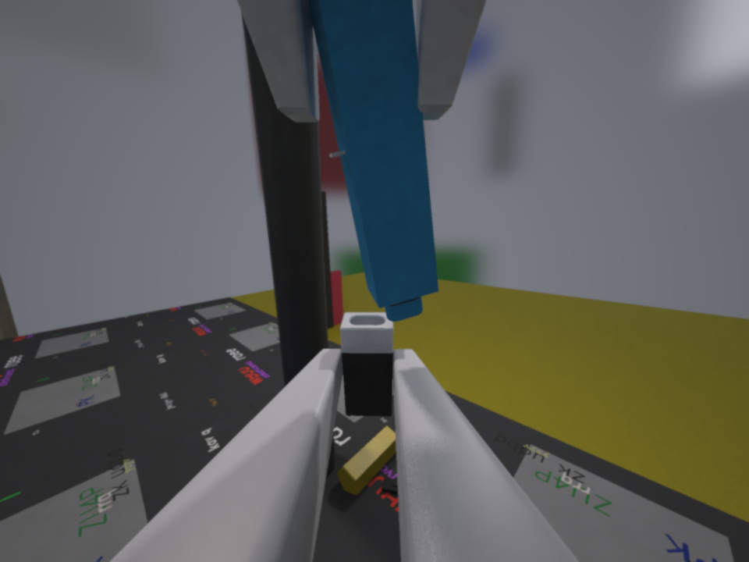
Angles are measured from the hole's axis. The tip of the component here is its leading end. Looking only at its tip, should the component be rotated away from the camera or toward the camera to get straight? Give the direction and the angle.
Toward the camera, 4°
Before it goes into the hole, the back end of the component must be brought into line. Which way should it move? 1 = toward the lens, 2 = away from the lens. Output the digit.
2
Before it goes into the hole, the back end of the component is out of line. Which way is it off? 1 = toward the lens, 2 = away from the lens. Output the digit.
1
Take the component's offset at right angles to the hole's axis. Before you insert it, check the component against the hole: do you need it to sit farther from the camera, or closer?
Farther
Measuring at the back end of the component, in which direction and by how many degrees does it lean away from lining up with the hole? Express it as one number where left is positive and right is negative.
+9°
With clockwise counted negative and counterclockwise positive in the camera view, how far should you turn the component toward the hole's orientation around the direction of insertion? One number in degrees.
-16°
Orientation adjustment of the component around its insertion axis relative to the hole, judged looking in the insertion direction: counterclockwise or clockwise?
clockwise
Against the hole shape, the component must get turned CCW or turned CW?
CW
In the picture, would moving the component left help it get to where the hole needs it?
Yes
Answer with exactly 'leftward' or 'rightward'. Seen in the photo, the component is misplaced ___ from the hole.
rightward
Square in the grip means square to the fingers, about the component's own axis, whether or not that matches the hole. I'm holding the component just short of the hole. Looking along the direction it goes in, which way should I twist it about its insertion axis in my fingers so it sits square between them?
Clockwise
